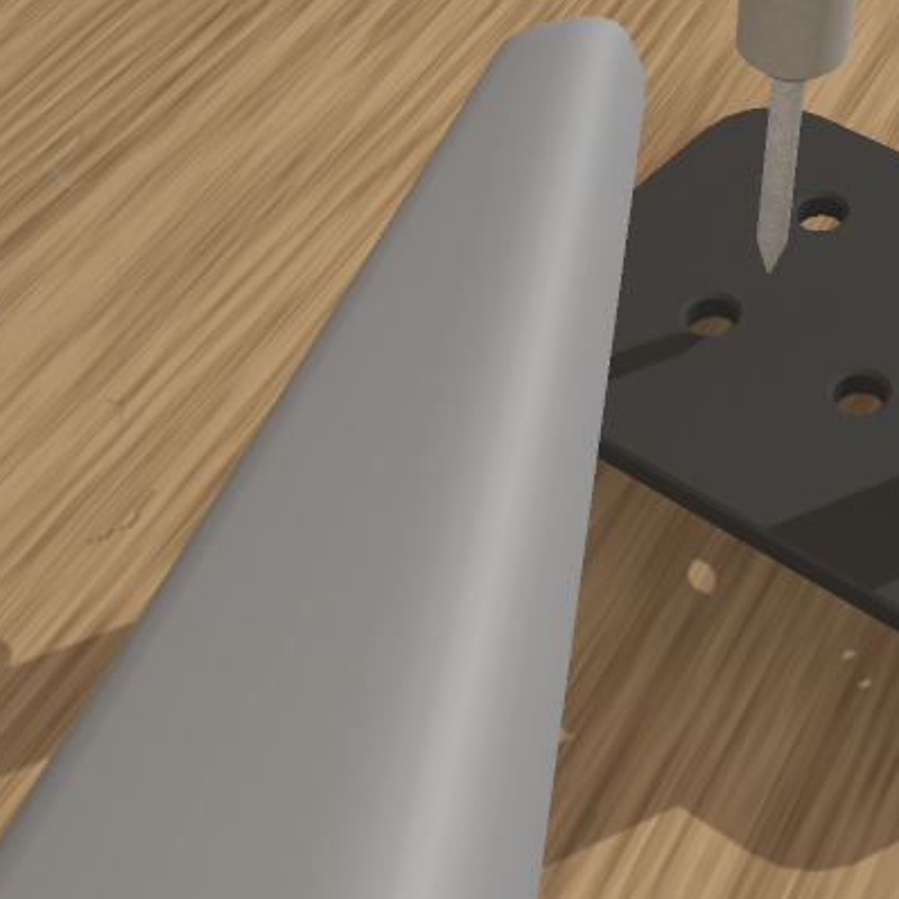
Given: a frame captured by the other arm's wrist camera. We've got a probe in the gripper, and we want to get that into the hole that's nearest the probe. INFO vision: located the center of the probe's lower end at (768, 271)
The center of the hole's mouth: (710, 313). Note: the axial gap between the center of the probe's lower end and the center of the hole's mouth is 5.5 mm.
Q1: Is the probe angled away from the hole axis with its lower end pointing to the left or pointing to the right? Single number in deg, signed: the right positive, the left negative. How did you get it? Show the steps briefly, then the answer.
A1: Lower end at (768, 271)
30 mm back along its center line: (795, 15)
If it were straight, that would be at (753, 12)
The difference has a component of 41.6 px to the right
At about 12.11 px/mm, that's 41.6 / 12.11 = 3.4 mm
Its back end leans asin(3.4 / 30) = 7° that way, so its lower end points to the left
Answer: -7
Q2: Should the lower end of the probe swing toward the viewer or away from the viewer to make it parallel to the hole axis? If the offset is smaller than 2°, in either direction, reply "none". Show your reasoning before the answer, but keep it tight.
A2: Lower end at (768, 271)
30 mm back along its center line: (795, 15)
If it were straight, that would be at (753, 12)
The difference has a component of 3.8 px toward the viewer
At about 7.34 px/mm, that's 3.8 / 7.34 = 0.5 mm
Its back end leans asin(0.5 / 30) = 1° that way, so its lower end points away from the viewer
Answer: none
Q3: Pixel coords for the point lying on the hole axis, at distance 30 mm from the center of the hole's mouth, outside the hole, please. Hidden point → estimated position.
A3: (689, 64)
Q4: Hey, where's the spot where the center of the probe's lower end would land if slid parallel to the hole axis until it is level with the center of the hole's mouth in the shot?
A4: (771, 312)
